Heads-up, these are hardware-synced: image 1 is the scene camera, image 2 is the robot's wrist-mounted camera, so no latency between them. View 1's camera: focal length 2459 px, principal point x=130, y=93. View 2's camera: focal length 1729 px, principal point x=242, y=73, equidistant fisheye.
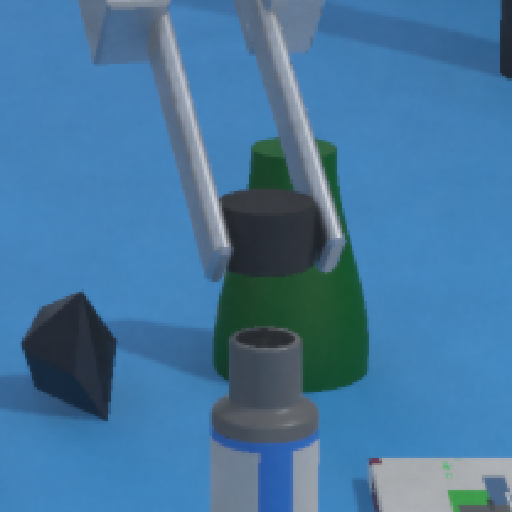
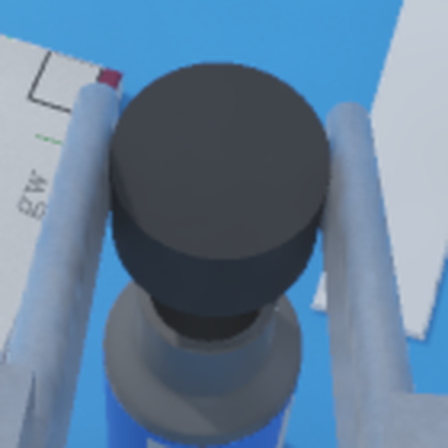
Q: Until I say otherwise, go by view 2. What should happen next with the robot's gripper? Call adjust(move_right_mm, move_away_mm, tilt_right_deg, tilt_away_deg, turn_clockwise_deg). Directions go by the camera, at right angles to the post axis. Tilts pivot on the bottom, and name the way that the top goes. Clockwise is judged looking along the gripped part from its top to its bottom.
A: adjust(0.0, 0.4, 0, 0, 0)
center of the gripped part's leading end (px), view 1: x=265, y=263
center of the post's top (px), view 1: x=265, y=338
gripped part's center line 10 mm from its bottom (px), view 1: x=266, y=217
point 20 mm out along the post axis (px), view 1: x=266, y=248
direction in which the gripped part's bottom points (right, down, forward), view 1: [0.00, 0.97, 0.23]
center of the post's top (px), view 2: x=208, y=286
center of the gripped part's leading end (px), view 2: x=214, y=222
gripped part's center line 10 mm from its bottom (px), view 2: x=218, y=176
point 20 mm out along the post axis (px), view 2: x=215, y=203
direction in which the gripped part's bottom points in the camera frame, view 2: [-0.06, 0.51, 0.86]
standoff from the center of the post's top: 17 mm
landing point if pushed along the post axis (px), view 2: x=208, y=289
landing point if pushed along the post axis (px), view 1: x=265, y=337
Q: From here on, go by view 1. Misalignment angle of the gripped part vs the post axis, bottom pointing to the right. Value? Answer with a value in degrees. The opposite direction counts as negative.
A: 0
